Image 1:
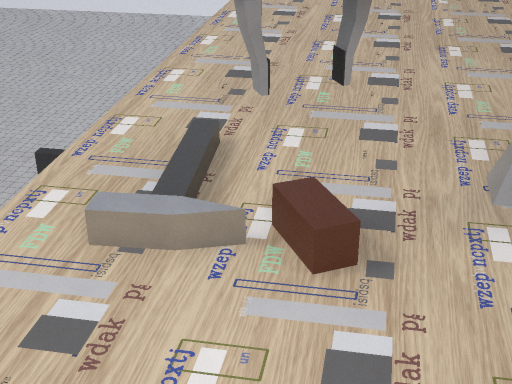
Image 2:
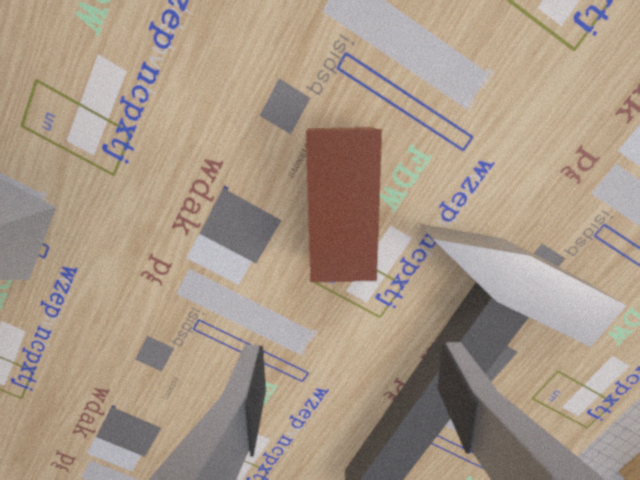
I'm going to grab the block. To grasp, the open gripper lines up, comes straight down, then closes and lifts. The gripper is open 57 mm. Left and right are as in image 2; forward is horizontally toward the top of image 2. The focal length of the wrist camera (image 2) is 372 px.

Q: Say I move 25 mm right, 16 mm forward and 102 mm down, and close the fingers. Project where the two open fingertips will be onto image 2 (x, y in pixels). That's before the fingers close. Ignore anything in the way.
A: (331, 229) and (430, 227)

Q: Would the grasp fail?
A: Yes.
